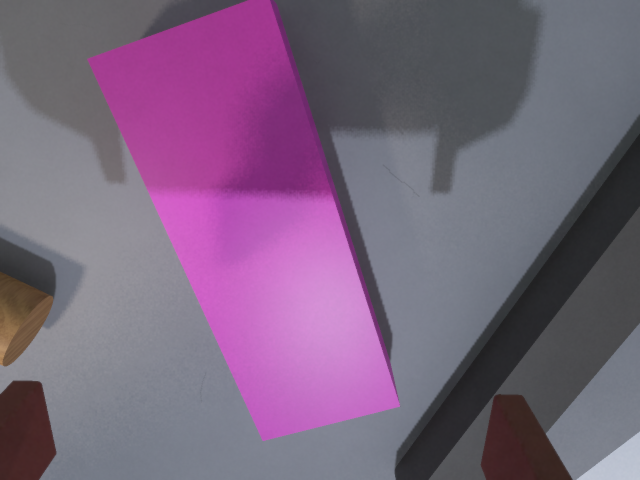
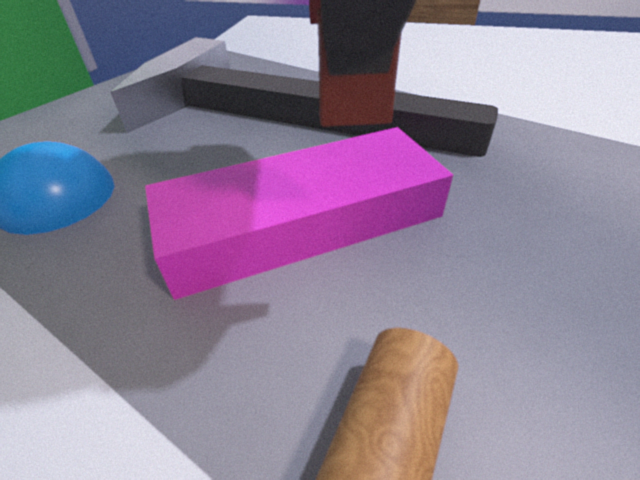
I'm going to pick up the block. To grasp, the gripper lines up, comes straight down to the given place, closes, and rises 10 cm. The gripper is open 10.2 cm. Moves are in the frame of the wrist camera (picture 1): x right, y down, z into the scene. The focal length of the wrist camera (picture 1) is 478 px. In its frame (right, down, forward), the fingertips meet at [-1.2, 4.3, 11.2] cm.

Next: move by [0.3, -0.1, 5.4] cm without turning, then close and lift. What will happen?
The fingers miss it, and close on air.

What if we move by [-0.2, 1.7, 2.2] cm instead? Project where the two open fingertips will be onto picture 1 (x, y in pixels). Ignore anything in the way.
[89, 450] and [453, 461]

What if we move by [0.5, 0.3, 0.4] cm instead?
[80, 426] and [503, 438]
